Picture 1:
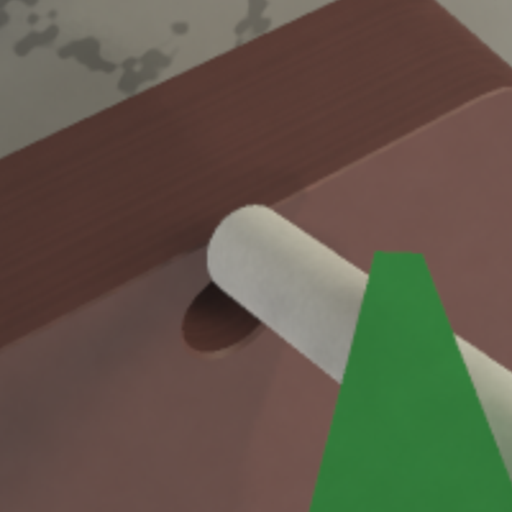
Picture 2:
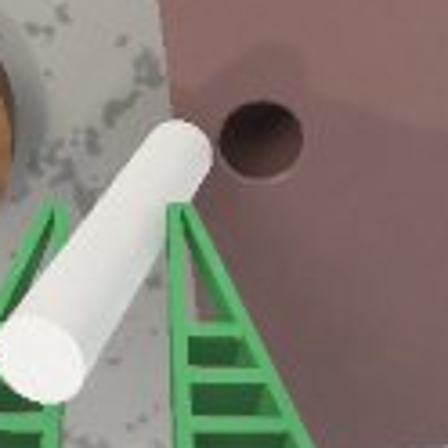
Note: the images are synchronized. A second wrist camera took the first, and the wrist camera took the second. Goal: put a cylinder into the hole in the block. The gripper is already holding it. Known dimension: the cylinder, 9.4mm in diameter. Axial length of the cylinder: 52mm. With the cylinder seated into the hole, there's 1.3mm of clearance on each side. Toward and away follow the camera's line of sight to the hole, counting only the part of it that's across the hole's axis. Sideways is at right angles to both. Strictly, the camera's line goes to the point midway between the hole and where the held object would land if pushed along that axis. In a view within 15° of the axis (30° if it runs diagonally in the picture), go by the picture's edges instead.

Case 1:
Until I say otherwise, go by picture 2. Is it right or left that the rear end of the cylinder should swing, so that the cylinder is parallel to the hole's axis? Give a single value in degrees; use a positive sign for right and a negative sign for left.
17
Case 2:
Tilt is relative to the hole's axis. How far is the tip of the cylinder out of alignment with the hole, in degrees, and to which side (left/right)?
17 degrees, right
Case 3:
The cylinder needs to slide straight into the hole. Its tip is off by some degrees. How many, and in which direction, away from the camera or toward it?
5 degrees, away from the camera.
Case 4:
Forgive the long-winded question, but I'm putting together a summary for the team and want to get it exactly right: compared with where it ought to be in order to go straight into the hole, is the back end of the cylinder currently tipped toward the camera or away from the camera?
Toward
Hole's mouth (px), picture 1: (233, 311)
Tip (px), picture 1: (247, 249)
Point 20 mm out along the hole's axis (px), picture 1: (330, 441)
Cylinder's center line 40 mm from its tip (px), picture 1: (481, 421)
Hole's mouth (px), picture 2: (261, 142)
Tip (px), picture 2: (179, 152)
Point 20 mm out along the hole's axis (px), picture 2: (281, 208)
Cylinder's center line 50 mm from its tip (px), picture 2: (47, 347)
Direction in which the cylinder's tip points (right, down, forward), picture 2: [0.32, -0.27, 0.91]
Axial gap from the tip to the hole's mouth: 3.0 mm
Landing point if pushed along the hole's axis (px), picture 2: (178, 143)
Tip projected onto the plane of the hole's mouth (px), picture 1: (233, 231)
